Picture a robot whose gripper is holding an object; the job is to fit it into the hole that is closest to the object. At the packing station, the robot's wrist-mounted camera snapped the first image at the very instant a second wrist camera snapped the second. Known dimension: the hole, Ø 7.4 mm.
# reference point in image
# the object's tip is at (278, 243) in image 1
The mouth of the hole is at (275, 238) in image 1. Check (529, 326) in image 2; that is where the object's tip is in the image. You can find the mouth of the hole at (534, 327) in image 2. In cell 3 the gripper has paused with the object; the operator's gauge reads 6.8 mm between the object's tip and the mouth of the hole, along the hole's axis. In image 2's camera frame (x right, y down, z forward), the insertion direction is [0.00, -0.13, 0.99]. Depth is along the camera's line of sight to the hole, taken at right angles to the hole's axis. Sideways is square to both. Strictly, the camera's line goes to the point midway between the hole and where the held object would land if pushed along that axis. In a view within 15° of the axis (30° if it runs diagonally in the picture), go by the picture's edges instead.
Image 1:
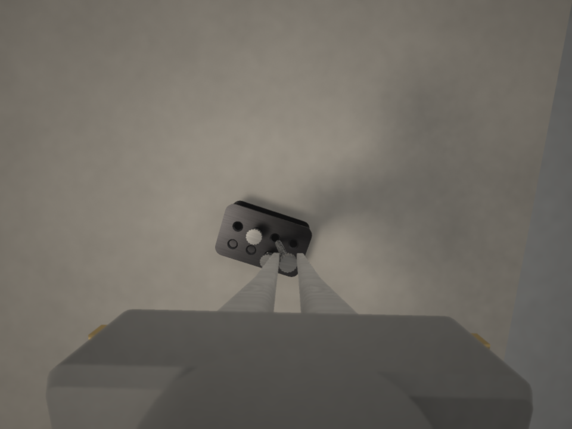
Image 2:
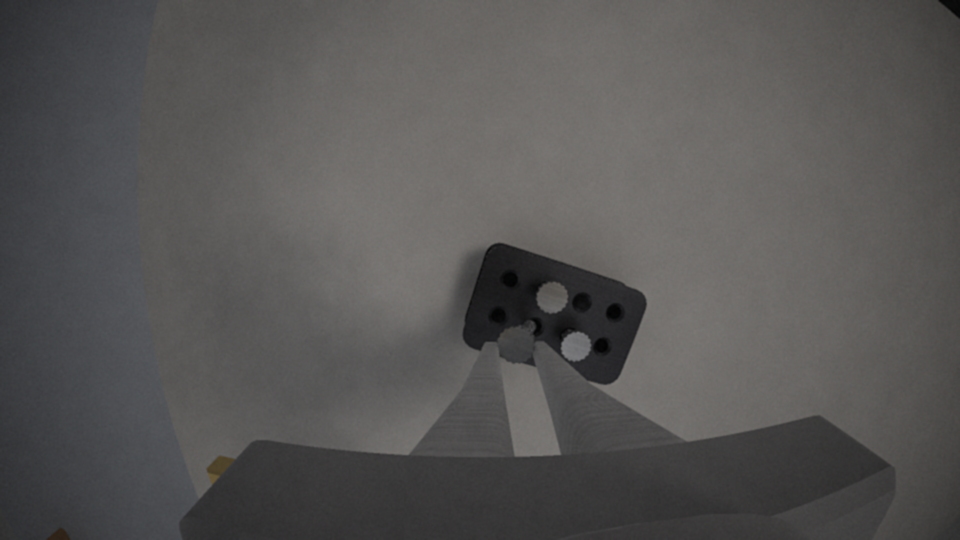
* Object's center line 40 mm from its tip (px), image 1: (288, 263)
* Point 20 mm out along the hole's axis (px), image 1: (273, 245)
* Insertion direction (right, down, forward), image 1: [0.02, -0.18, 0.98]
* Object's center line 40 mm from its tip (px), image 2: (516, 344)
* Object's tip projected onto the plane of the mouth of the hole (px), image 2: (527, 322)
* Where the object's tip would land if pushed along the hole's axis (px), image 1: (278, 240)
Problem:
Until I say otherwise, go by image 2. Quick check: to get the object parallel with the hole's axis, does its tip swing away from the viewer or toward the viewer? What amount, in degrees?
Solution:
Toward, 10.5 degrees
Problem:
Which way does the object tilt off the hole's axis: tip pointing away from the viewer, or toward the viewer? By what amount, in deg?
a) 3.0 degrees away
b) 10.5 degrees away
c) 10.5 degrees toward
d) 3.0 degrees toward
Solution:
b
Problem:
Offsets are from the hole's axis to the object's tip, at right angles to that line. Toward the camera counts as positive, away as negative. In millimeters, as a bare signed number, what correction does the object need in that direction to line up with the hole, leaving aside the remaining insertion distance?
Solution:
-3.6
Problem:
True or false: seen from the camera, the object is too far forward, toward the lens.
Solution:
True
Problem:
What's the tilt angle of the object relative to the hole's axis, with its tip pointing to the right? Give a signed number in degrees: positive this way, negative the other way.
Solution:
10.5
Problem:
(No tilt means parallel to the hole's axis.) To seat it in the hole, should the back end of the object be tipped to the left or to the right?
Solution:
right
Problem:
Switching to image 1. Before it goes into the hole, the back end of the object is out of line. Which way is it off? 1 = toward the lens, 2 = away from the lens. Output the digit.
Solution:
2
